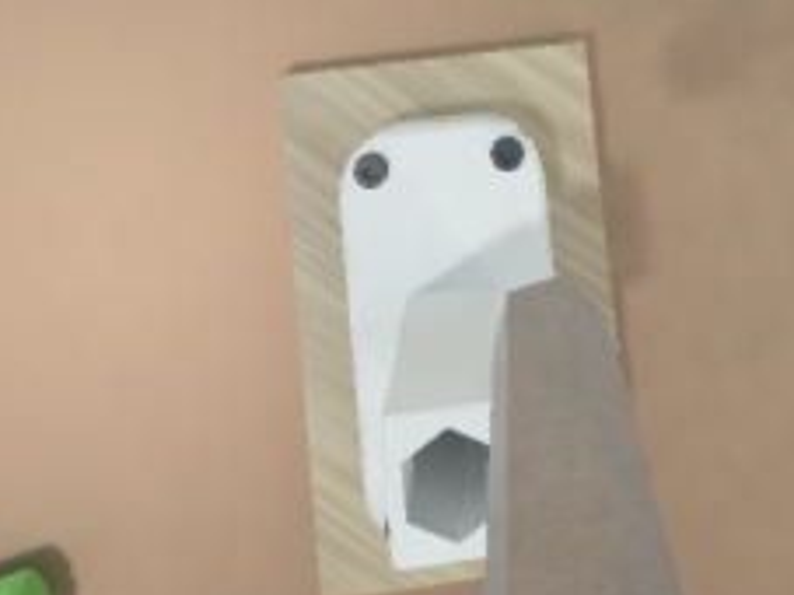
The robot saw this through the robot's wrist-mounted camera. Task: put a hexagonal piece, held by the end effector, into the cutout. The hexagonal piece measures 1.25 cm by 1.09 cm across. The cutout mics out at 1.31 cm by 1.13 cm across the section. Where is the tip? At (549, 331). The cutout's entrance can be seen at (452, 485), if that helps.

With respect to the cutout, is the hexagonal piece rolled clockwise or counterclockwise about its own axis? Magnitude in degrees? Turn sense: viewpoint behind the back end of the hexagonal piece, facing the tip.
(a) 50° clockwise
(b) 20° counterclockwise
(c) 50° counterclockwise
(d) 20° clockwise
d
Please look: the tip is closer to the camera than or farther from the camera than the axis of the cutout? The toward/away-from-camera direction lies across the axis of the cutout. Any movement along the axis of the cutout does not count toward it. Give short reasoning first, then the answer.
Tip at (549, 331), cutout at (452, 485)
Gap along the axis ≈ 11.7 mm
Pushed straight in, it lands at (542, 292)
Its miss has a component of 184.3 px closer to the camera
Scale that way ≈ 8.92 px/mm
Offset = 184.3 / 8.92 = 20.7 mm
Answer: closer
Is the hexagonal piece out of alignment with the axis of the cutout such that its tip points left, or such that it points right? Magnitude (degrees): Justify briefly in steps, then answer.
Tip at (549, 331)
30 mm back along its center line: (567, 489)
If it were straight, that would be at (580, 487)
The difference has a component of 13.1 px left
At about 13.33 px/mm, that's 13.1 / 13.33 = 1.0 mm
Its back end leans asin(1.0 / 30) = 2° that way, so its tip points right
Answer: 2° right
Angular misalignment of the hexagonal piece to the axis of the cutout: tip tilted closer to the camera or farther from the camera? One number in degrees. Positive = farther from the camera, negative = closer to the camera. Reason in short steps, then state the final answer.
If it were straight, the hexagonal piece would be seen about 21° from end-on
It's seen about 21° from end-on
Its back end leans 21 - 21 = 0°
Answer: 0
